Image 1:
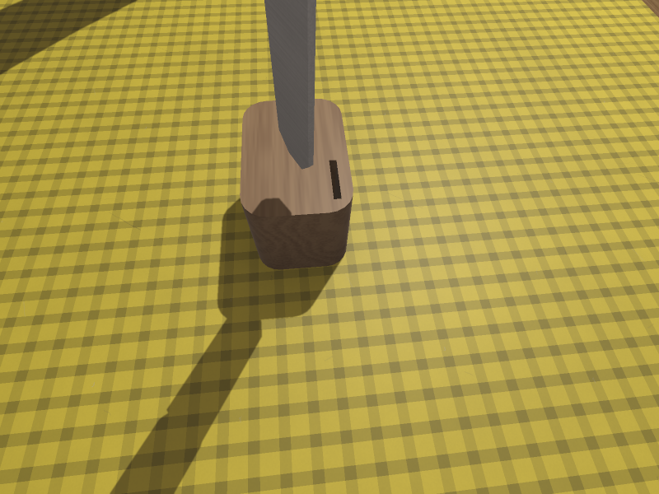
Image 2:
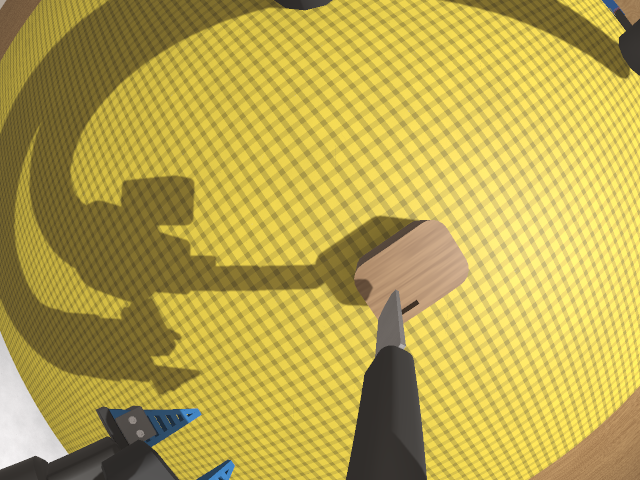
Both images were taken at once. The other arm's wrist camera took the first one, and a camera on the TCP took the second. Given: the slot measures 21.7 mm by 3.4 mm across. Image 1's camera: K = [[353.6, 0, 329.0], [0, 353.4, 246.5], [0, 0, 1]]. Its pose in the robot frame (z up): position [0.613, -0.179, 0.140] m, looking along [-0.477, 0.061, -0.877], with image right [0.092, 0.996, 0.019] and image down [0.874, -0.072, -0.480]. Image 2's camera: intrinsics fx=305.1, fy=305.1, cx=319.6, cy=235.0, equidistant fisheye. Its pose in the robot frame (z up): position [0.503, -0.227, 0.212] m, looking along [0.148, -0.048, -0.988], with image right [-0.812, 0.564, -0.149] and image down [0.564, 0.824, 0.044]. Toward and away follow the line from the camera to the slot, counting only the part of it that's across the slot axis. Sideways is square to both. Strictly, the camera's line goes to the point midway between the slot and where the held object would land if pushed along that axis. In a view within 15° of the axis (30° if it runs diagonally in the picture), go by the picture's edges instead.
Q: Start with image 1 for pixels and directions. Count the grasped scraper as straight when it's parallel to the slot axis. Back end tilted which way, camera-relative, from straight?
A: Toward the camera.
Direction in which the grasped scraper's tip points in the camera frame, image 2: [0.21, -0.11, 0.97]
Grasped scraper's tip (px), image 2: (388, 301)
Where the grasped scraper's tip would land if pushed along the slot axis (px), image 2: (386, 294)

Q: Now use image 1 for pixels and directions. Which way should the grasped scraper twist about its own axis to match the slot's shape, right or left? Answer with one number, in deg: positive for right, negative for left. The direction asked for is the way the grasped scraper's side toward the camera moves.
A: -29

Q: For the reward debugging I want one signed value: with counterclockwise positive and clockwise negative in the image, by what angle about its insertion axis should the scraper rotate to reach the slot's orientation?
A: -29°
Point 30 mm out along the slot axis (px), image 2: (410, 326)
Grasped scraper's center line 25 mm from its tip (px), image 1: (293, 111)
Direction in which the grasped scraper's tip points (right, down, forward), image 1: [-0.05, 0.40, 0.91]
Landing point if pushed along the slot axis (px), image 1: (298, 187)

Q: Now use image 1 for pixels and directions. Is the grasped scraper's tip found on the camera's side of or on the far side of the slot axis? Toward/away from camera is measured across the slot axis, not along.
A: Camera's side

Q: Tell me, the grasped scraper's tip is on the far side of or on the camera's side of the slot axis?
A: Camera's side
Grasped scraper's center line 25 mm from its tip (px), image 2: (388, 316)
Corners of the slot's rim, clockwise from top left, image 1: (329, 160), (336, 159), (341, 198), (333, 199)
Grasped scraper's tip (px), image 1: (296, 160)
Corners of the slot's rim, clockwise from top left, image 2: (388, 317), (416, 299), (419, 303), (391, 321)
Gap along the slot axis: 17.0 mm
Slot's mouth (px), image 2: (404, 310)
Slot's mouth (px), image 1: (335, 178)
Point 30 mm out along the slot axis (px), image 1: (337, 125)

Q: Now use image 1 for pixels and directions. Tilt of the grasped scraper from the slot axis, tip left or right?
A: Left

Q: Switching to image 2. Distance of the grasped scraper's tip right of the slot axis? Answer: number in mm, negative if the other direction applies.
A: -7.3
